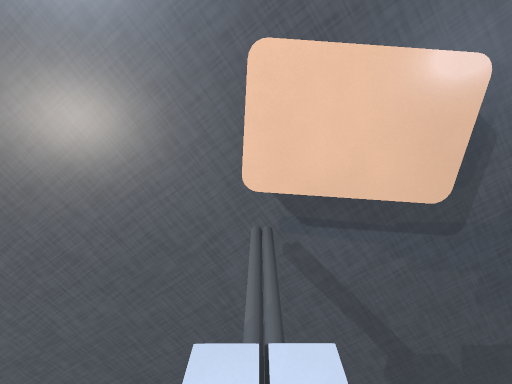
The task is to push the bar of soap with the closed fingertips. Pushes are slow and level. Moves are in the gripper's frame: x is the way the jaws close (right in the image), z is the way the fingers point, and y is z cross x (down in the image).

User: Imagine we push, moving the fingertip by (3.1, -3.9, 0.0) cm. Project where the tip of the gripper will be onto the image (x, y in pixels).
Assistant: (325, 160)

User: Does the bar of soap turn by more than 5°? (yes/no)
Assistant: no

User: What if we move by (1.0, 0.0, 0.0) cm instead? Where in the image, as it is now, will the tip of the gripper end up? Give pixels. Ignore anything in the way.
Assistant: (280, 234)

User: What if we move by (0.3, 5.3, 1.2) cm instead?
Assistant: (267, 299)

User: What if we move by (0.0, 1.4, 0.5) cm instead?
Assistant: (262, 252)
